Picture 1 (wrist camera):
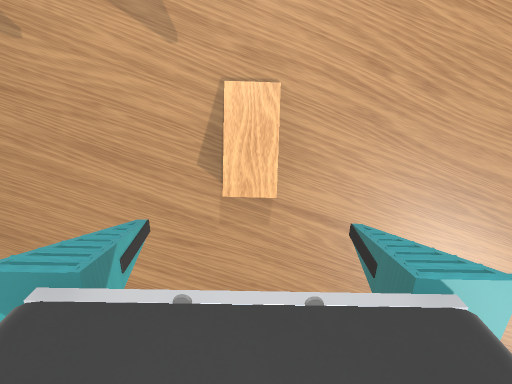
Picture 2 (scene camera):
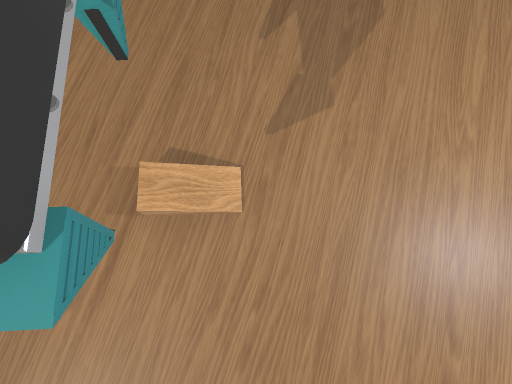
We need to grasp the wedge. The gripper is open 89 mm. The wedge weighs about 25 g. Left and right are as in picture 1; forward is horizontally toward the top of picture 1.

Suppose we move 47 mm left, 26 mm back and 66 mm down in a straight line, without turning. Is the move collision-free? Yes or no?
Yes
